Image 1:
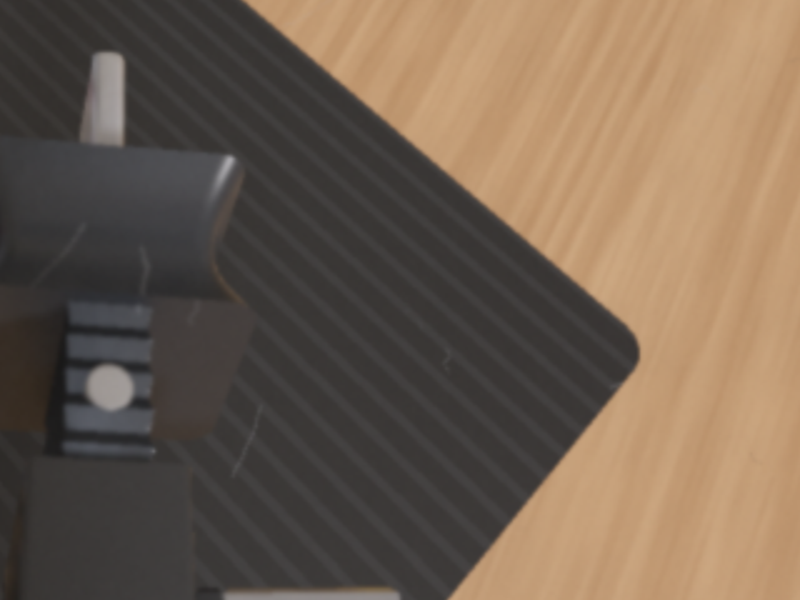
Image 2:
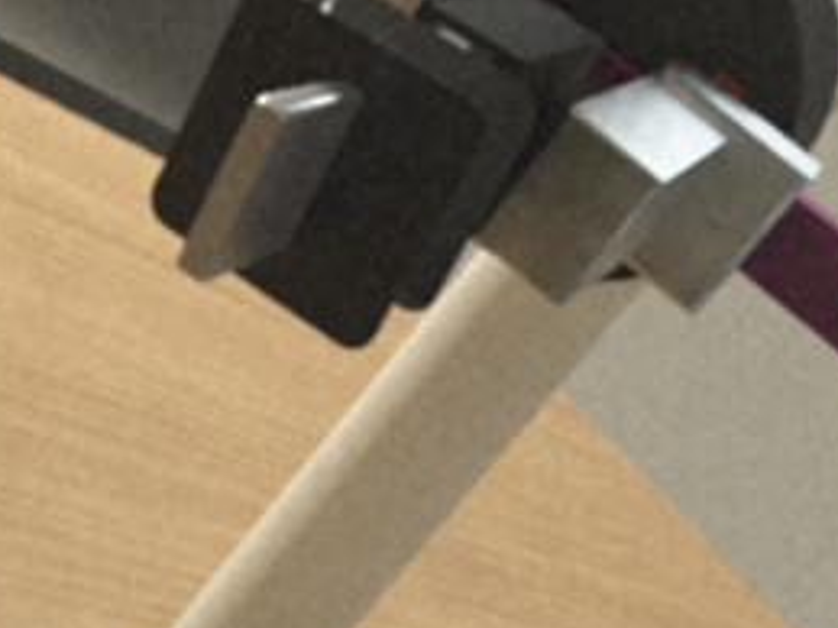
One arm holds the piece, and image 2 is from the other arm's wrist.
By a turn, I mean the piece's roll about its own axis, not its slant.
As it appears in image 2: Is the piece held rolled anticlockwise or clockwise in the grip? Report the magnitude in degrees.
8° anticlockwise
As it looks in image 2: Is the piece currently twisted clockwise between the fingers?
no
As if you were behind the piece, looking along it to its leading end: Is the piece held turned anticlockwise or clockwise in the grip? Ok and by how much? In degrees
8° clockwise
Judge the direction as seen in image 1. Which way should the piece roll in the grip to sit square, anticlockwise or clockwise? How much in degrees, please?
8° anticlockwise
